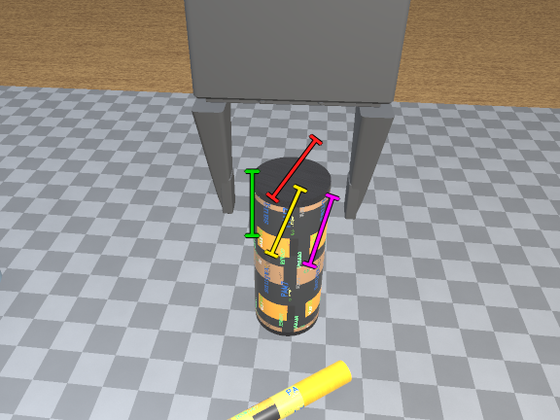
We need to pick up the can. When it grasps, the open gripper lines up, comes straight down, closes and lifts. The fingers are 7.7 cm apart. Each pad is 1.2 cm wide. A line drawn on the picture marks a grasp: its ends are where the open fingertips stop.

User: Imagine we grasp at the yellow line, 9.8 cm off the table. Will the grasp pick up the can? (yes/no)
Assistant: yes
